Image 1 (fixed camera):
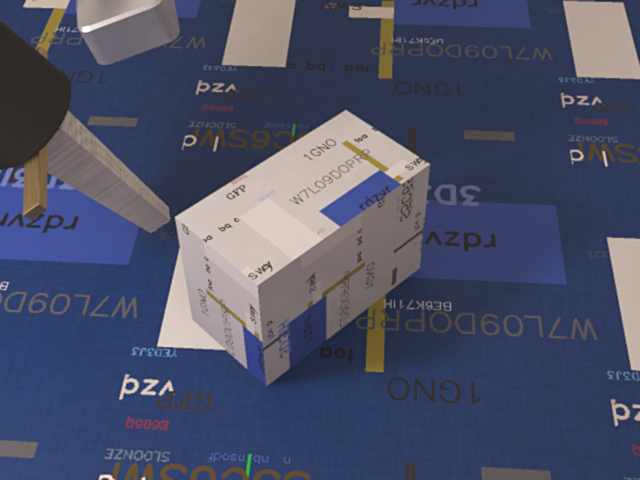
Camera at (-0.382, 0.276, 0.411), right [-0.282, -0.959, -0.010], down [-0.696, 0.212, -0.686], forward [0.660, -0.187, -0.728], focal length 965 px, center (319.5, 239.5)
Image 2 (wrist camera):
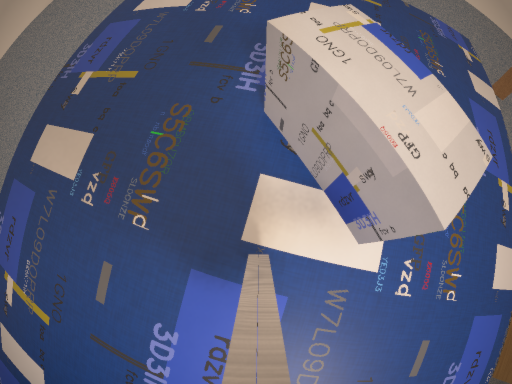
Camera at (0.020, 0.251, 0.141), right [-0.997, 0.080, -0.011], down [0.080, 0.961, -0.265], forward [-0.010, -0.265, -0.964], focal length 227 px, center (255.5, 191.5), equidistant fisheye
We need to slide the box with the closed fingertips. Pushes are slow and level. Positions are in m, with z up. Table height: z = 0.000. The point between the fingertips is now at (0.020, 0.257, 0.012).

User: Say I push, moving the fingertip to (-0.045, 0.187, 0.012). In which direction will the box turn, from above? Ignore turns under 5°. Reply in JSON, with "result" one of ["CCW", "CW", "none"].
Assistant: {"result": "none"}

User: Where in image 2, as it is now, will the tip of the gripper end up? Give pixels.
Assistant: (347, 143)

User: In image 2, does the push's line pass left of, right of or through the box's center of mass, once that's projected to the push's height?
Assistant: Through it

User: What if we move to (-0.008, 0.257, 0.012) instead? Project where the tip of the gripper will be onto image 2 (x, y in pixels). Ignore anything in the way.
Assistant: (308, 258)
